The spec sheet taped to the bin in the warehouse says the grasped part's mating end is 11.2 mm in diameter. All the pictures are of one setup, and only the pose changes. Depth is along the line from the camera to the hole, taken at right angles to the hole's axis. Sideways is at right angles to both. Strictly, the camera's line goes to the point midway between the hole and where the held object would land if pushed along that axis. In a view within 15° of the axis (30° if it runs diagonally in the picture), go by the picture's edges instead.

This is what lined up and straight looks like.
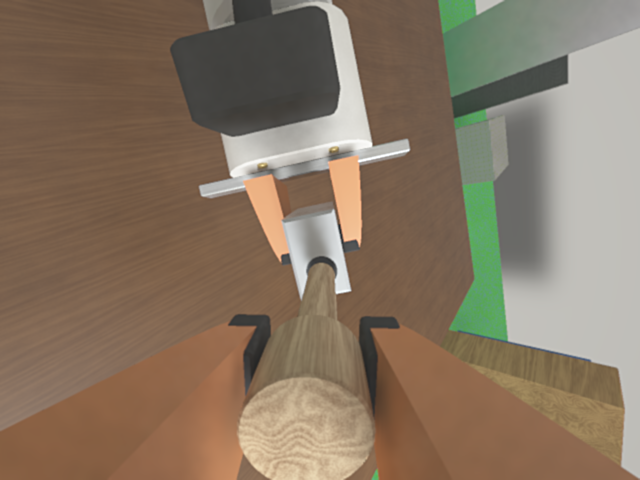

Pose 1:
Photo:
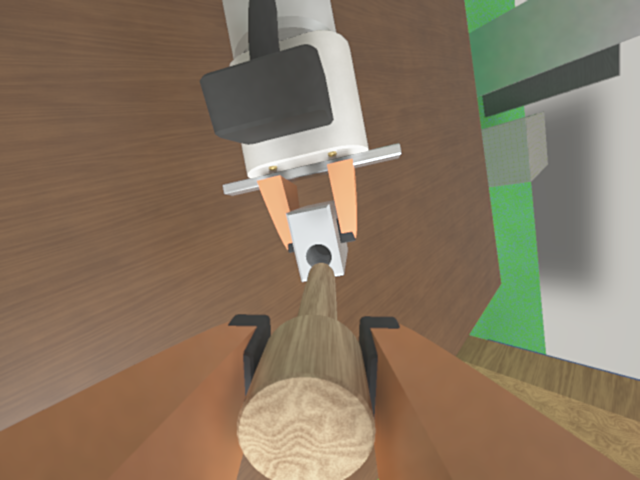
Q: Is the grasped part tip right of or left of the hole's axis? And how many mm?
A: right, 4.9 mm
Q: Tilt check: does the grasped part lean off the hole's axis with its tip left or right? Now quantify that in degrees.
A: left, 5°

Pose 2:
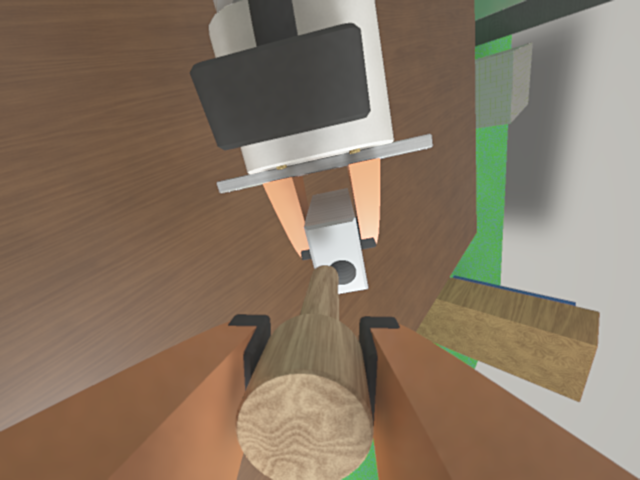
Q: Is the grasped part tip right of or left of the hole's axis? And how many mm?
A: left, 7.6 mm
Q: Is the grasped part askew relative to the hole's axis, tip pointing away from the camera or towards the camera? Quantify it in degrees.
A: away, 13°
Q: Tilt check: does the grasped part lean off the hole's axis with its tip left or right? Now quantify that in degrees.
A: right, 1°
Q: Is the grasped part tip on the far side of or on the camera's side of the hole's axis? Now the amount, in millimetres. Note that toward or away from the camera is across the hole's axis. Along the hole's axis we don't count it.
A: camera's side, 5.5 mm

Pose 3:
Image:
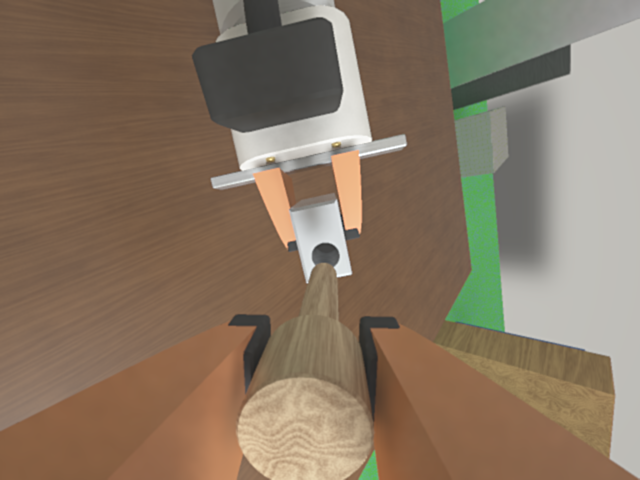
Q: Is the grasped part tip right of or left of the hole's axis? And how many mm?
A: left, 0.4 mm
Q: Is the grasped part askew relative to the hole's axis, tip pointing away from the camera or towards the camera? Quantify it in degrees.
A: away, 1°
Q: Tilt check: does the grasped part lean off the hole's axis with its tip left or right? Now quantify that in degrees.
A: right, 1°
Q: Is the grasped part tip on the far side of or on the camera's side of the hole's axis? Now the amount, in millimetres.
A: far side, 2.9 mm

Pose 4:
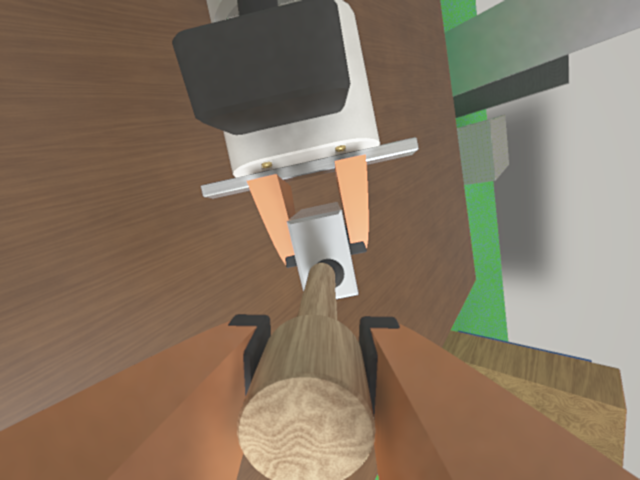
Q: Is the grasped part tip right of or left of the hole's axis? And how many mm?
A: left, 2.9 mm
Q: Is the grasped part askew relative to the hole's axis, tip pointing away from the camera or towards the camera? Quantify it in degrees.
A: 0°
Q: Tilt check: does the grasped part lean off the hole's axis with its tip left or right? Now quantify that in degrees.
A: 0°

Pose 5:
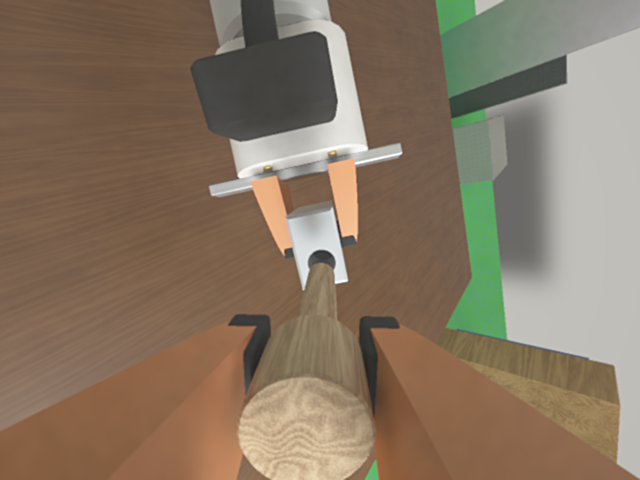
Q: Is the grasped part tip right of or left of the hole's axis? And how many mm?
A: right, 0.4 mm
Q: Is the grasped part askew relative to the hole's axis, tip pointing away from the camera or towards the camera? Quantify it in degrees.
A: 0°
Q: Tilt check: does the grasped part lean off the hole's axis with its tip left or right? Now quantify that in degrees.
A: 0°
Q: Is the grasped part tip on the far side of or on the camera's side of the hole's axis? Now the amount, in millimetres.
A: camera's side, 0.2 mm

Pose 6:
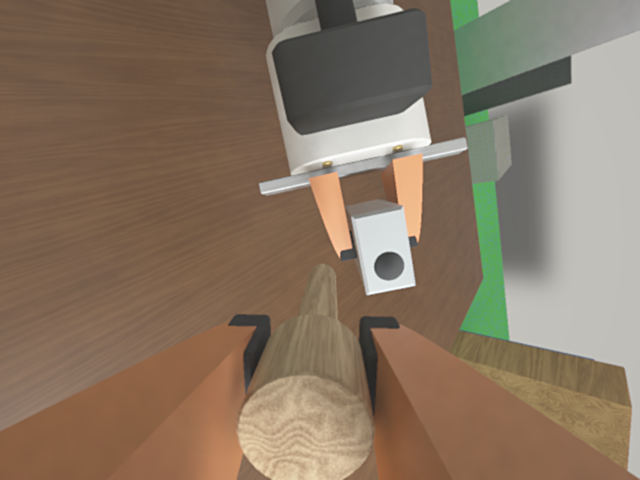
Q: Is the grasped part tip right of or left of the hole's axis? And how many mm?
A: left, 28.9 mm
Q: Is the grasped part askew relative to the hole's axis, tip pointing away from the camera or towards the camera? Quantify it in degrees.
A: away, 1°
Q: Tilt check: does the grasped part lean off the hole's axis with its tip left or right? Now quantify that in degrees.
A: 0°
